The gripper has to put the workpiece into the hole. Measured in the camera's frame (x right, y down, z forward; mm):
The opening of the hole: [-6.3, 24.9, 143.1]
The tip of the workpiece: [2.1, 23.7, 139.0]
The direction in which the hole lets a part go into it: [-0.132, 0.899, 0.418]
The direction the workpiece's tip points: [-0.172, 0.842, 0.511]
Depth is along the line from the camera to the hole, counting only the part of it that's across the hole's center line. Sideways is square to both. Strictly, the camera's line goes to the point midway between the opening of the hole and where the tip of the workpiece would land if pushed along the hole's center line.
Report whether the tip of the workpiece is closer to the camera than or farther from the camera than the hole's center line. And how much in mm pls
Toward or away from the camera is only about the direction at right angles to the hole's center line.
Closer, 2.6 mm
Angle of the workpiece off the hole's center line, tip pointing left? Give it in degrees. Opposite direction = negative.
2.8
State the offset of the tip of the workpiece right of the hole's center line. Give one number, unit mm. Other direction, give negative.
8.2
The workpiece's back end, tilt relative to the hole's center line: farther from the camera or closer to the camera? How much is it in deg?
Closer, 6.1°
